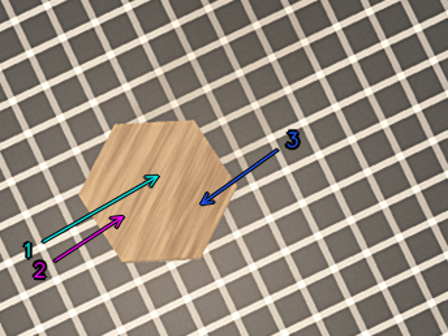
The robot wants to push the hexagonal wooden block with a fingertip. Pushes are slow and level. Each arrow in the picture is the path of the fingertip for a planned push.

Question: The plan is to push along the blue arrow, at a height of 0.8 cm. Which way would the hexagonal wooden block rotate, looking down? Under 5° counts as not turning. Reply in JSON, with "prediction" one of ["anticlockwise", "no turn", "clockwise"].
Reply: {"prediction": "clockwise"}
